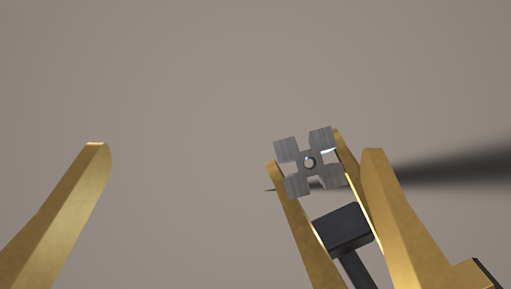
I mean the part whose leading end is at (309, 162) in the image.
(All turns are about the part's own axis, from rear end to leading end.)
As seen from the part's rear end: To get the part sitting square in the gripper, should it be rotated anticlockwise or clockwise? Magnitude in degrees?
Clockwise, 12 degrees
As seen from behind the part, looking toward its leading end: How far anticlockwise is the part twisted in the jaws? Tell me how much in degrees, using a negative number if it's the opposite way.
12
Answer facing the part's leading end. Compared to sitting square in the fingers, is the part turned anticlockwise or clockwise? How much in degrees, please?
Clockwise, 12 degrees
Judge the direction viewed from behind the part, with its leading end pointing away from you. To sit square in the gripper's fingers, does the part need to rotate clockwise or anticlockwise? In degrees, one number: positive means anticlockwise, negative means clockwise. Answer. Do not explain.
-12
